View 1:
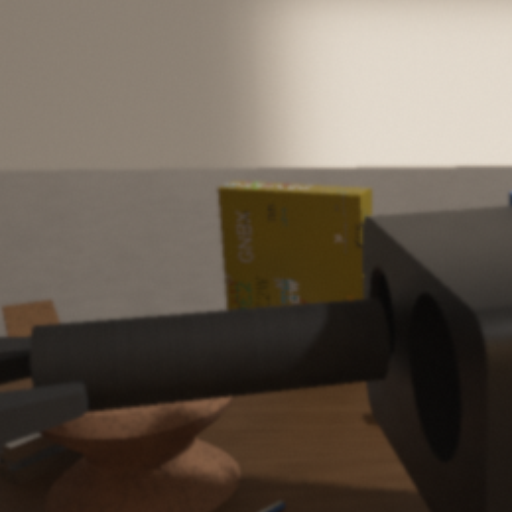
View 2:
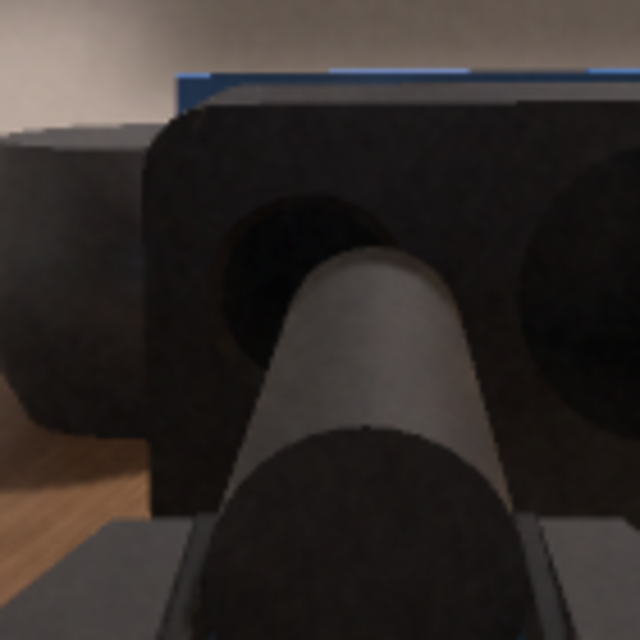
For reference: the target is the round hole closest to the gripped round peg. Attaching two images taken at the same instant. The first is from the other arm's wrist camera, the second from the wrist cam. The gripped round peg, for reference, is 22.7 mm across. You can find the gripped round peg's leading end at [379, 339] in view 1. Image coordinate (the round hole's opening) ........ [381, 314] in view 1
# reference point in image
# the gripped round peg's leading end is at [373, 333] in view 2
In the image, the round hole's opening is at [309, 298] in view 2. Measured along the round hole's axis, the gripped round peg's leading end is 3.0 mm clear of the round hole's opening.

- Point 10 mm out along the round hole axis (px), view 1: [346, 318]
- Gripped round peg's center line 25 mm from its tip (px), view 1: [287, 347]
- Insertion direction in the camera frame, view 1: [0.94, -0.09, 0.34]
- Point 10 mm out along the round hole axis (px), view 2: [306, 314]
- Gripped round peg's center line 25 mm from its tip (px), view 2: [372, 379]
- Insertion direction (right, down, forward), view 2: [0.00, -0.09, 1.00]
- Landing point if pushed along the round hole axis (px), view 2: [373, 328]
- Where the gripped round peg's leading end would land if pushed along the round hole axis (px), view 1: [389, 337]
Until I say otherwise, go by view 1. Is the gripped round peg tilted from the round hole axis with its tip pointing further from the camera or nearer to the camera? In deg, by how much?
0 deg
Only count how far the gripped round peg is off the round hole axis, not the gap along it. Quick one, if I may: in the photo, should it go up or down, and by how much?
Up, 7 mm
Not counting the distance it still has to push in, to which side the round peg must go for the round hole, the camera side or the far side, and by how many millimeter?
To the far side, 6 mm.
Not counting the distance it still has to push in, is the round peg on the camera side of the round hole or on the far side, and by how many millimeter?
On the camera side, 6 mm.
